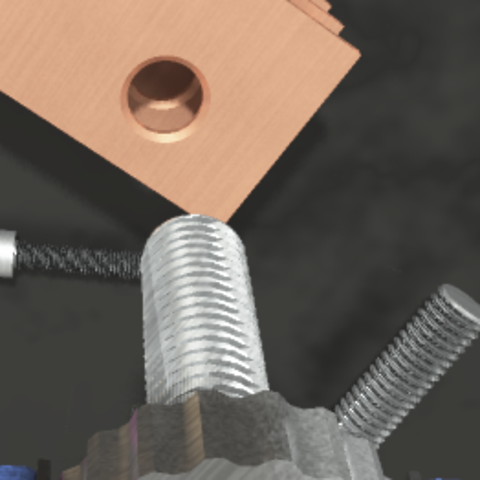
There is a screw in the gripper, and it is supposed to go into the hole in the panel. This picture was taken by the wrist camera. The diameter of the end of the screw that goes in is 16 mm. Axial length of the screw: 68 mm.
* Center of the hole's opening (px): (165, 99)
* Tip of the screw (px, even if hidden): (192, 257)
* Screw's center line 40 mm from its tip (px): (211, 424)
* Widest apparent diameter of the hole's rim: 77 px
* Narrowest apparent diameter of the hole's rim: 73 px
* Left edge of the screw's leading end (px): (145, 262)
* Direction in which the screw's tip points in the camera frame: [0.00, -0.54, 0.84]
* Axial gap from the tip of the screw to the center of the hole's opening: 81.0 mm
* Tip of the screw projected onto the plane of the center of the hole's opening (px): (173, 89)
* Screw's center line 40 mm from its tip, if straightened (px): (209, 401)
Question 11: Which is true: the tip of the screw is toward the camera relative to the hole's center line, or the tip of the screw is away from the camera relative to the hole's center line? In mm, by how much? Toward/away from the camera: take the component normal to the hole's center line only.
Toward, 2.0 mm
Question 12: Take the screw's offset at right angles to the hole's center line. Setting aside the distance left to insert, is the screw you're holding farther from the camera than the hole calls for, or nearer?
Nearer
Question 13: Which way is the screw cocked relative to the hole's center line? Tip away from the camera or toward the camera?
Toward
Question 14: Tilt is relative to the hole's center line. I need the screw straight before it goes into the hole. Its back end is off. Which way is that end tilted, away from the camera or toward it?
Away from the camera.
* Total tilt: 5°
